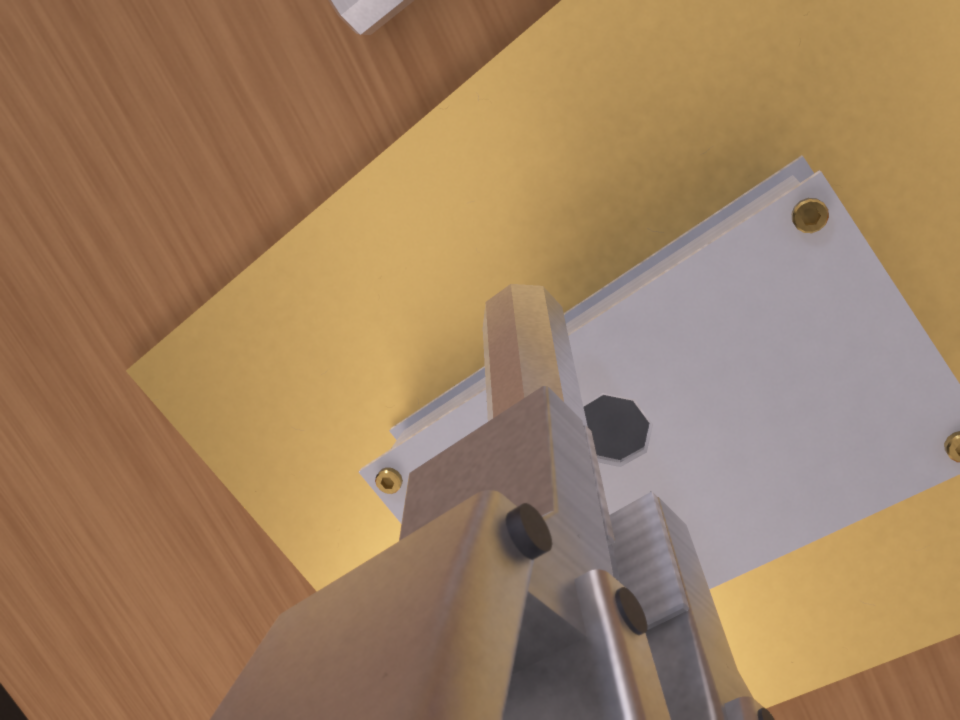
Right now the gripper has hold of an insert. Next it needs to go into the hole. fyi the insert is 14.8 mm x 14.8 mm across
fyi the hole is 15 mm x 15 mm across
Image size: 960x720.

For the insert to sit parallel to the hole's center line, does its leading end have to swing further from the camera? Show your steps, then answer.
If it were straight, the insert would be seen about 21° from end-on
It's seen about 33° from end-on
Its rear end leans 33 - 21 = 12° further from the camera, so its leading end points nearer to the camera
Answer: yes
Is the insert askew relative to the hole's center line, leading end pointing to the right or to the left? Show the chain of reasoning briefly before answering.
Leading end at (521, 315)
20 mm back along its center line: (530, 377)
If it were straight, that would be at (501, 351)
The difference has a component of 34.5 px to the right
At about 5.79 px/mm, that's 34.5 / 5.79 = 6.0 mm
Its rear end leans asin(6.0 / 20) = 17° that way, so its leading end points to the left
Answer: left
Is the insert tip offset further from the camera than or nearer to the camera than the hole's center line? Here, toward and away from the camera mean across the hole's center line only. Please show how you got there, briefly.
Leading end at (521, 315), hole at (611, 430)
Gap along the axis ≈ 8.6 mm
Pushed straight in, it lands at (529, 302)
Its miss has a component of 96.5 px nearer to the camera
Scale that way ≈ 4.45 px/mm
Offset = 96.5 / 4.45 = 21.7 mm
Answer: nearer
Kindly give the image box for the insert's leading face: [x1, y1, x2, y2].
[487, 285, 556, 343]
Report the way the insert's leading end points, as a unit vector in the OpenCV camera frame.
[-0.04, -0.58, 0.81]
